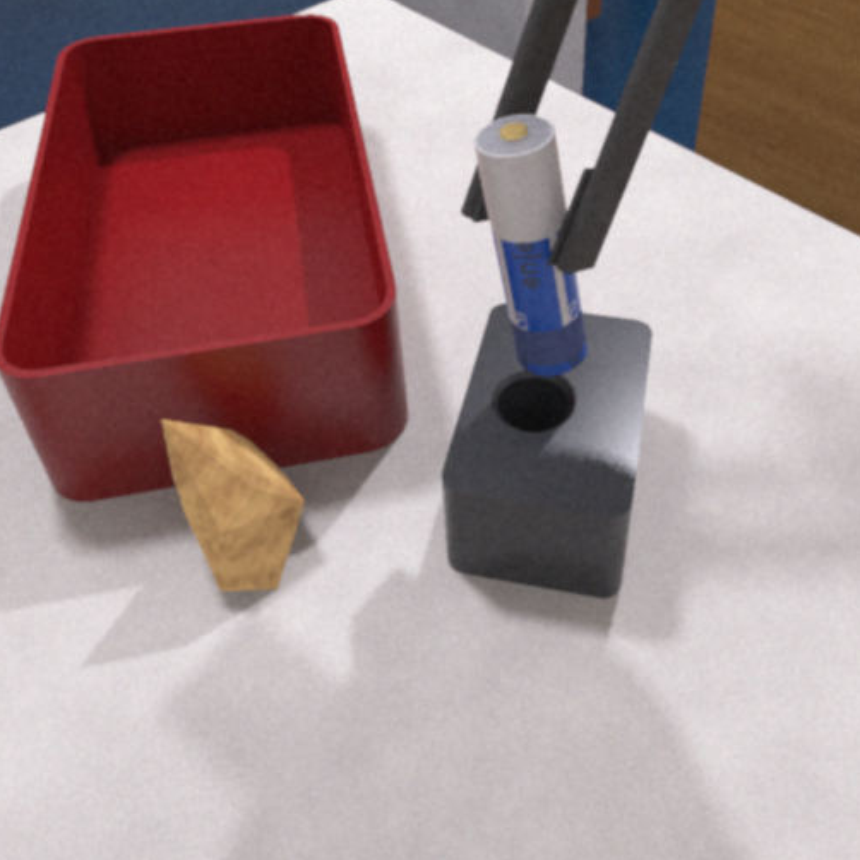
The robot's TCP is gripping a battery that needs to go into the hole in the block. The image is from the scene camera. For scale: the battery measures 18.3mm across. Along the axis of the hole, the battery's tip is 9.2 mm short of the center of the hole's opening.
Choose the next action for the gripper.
Swing the battery's back end 9° right and 4° towards the camera, pivoting on its tip. Shift the battery 4.4 mm left and 8.5 mm towards the camera. Then slide it straight in.
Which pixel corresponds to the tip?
[552, 352]
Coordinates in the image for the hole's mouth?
[533, 400]
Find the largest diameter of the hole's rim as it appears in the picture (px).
73 px
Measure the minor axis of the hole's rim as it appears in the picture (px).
55 px
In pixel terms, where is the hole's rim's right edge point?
[570, 402]
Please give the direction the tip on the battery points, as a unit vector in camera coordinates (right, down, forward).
[0.17, 0.80, 0.58]
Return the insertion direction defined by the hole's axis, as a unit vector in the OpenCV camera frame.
[0.01, 0.77, 0.64]
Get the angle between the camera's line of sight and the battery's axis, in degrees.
48°
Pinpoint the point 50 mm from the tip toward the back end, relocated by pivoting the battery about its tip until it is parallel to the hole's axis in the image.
[558, 197]
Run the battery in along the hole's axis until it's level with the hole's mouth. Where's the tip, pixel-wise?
[551, 376]
